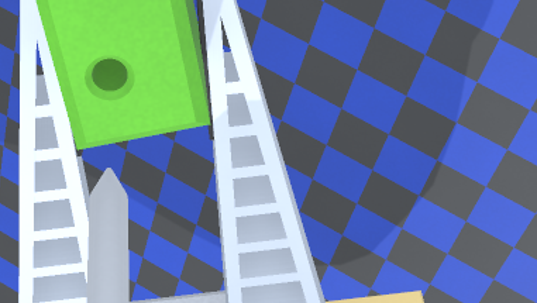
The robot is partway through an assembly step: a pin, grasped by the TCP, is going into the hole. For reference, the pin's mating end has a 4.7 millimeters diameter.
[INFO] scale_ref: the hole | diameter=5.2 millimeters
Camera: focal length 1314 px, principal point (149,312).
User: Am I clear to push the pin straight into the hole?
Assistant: Yes. It's lined up and straight, so push it straight in.

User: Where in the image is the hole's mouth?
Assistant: (109,78)

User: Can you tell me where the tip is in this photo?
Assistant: (108,169)

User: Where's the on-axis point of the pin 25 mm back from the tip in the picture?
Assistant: (108,284)

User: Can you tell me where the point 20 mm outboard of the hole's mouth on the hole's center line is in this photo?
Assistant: (109,148)

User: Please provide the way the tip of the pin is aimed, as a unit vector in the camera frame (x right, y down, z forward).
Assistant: [-0.02, -0.60, 0.80]

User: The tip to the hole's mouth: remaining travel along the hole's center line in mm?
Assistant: 25.3 mm

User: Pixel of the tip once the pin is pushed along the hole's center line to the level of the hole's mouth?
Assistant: (109,78)
